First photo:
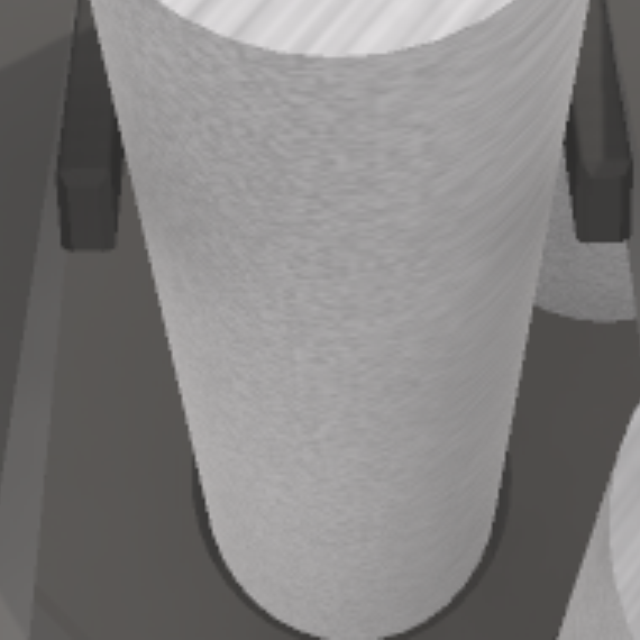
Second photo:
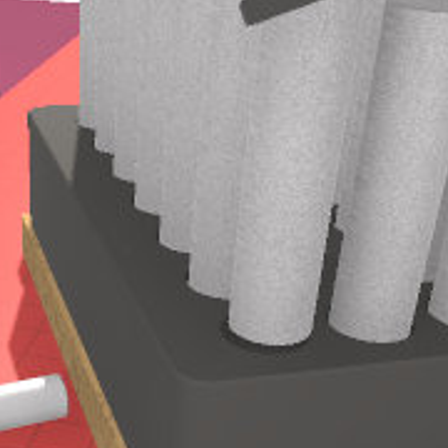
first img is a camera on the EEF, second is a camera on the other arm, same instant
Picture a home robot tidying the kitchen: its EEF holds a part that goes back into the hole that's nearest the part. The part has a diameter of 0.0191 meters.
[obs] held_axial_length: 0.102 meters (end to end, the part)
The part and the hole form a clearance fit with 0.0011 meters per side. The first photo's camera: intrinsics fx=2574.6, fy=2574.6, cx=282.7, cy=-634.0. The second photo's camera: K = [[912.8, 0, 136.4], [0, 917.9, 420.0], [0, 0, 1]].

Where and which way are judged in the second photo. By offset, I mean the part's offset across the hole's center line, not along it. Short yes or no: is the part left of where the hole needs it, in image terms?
No
